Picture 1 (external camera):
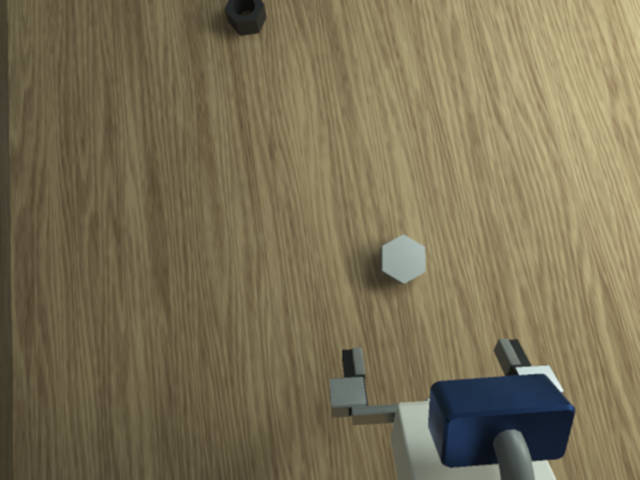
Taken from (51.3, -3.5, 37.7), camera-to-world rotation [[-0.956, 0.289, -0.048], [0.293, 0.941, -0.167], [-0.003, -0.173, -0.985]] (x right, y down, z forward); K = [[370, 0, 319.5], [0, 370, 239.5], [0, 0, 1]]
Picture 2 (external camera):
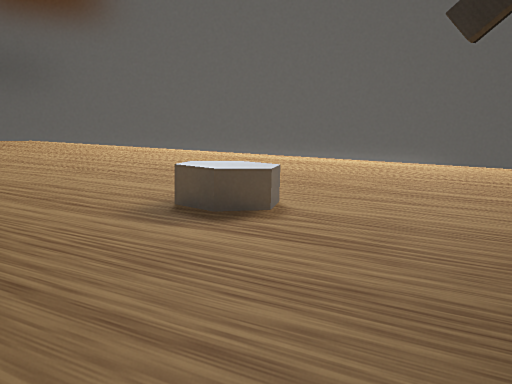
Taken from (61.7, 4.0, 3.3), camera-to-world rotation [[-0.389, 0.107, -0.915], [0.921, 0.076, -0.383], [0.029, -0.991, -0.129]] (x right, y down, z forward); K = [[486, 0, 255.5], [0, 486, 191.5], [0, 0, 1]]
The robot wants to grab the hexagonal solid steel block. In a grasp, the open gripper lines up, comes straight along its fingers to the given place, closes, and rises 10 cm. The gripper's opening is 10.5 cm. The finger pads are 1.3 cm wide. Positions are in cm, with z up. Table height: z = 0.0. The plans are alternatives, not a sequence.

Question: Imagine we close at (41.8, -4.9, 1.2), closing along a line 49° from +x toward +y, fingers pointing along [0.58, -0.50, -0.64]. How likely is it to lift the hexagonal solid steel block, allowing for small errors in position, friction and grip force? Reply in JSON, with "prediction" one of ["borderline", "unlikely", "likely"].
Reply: {"prediction": "likely"}

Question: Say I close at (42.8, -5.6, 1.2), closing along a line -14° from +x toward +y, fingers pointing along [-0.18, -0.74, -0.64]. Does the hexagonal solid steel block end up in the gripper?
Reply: Yes.

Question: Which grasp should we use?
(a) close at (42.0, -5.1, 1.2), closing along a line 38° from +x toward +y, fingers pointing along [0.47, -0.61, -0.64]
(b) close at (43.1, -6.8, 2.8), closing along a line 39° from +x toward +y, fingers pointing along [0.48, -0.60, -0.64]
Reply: (a)

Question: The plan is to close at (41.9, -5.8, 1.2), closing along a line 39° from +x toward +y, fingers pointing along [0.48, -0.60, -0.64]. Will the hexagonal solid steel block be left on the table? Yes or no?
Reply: No

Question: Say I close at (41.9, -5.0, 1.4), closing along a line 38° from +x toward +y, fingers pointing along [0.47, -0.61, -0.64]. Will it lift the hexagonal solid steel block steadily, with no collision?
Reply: Yes

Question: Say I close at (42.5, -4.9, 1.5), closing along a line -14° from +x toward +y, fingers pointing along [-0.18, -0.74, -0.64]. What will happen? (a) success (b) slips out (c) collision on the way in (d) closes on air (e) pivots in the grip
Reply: a
